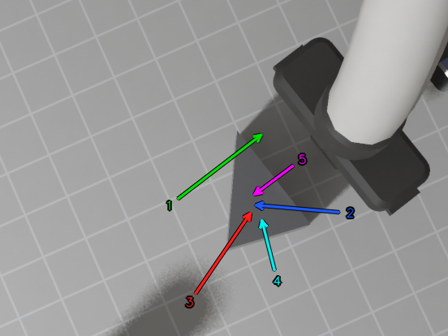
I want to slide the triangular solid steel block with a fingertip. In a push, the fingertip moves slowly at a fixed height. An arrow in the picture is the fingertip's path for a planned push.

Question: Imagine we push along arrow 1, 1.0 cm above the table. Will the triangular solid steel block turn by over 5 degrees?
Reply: Yes
